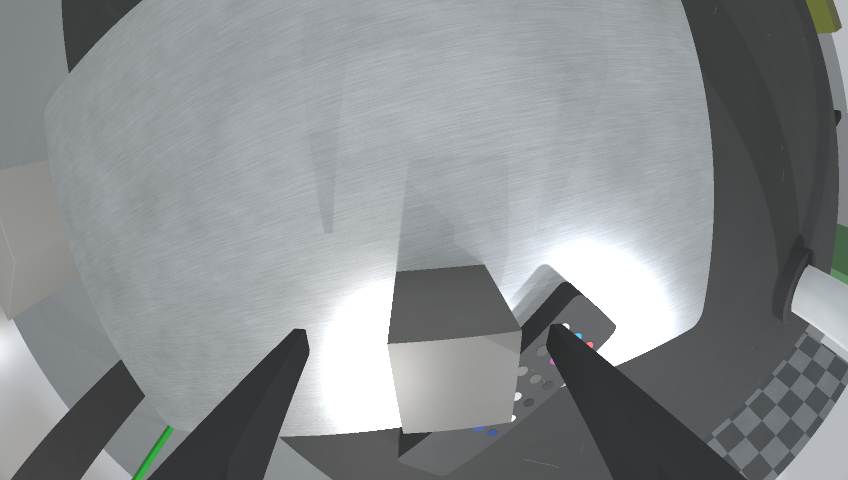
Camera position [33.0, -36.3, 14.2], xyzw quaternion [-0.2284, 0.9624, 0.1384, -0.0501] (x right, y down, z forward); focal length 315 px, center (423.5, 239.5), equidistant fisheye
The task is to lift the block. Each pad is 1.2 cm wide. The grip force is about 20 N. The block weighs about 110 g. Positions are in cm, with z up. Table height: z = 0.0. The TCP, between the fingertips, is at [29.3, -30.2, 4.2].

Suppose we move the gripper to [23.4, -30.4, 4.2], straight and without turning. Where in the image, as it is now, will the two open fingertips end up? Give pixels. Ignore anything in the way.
[440, 387] and [629, 362]

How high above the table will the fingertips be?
4.2 cm

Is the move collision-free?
No.
